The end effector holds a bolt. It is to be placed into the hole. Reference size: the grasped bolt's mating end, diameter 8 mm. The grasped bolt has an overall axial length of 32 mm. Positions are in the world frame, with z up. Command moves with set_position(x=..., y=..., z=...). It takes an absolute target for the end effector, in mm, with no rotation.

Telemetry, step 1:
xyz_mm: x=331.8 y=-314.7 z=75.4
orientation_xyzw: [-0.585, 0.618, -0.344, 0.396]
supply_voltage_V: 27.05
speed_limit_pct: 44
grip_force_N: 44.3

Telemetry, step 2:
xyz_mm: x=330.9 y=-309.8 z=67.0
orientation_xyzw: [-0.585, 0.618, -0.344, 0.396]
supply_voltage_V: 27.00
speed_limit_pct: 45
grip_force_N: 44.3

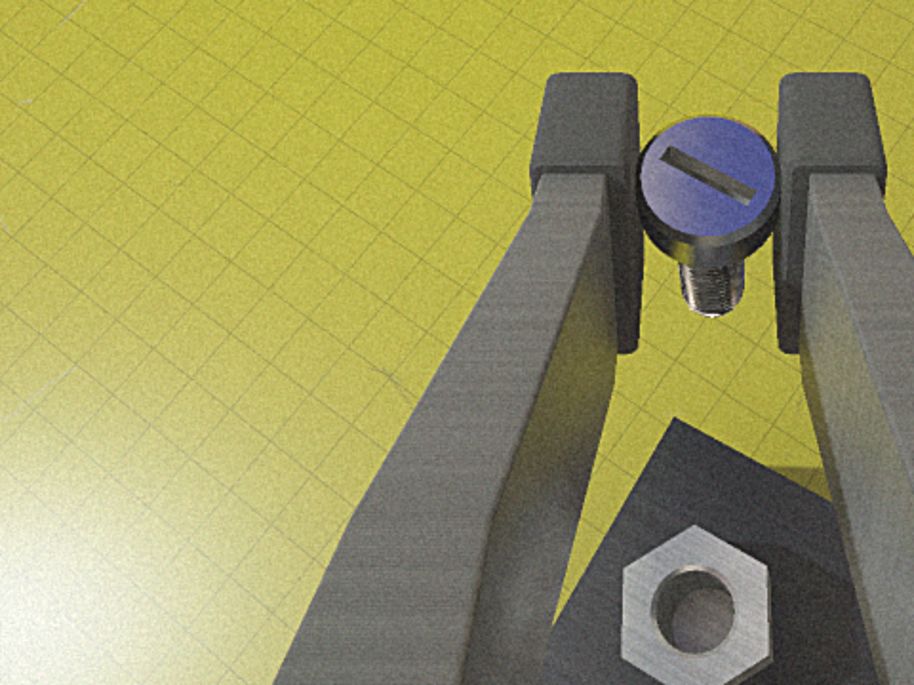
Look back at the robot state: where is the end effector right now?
x=330.9 y=-309.8 z=67.0
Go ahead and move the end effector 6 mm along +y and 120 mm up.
set_position(x=330.9, y=-303.8, z=187.0)
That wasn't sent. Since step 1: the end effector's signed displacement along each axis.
x=-0.9 y=4.9 z=-8.4
